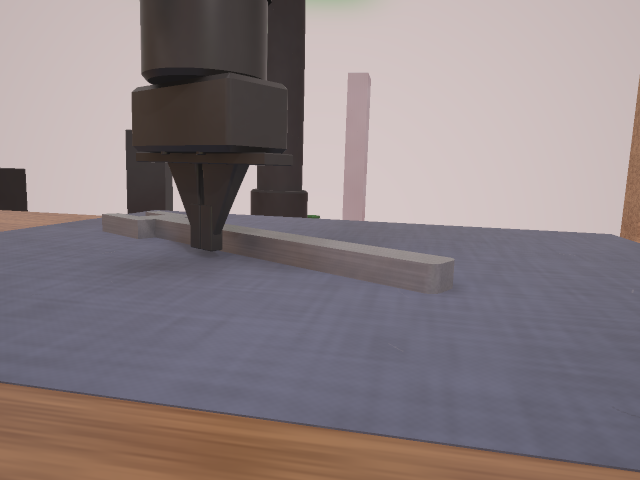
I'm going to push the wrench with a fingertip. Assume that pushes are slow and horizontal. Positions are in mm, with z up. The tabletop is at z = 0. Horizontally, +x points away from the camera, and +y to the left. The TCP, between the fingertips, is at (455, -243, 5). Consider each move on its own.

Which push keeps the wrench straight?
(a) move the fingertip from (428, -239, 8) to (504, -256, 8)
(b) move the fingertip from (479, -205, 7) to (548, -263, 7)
(a)

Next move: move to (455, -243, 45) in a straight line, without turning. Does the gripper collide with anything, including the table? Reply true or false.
false

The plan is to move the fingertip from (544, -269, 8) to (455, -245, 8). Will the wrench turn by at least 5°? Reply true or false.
false

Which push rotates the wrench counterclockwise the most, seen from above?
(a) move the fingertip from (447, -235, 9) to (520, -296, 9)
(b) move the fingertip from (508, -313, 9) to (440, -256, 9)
(a)

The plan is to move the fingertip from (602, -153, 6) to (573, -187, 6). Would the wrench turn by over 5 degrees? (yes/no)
no

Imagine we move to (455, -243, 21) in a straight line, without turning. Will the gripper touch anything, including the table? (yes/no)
no

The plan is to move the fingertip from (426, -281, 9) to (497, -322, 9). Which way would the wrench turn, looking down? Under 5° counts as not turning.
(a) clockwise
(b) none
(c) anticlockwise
c

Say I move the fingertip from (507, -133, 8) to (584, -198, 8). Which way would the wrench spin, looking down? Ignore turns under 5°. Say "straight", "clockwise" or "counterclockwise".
clockwise
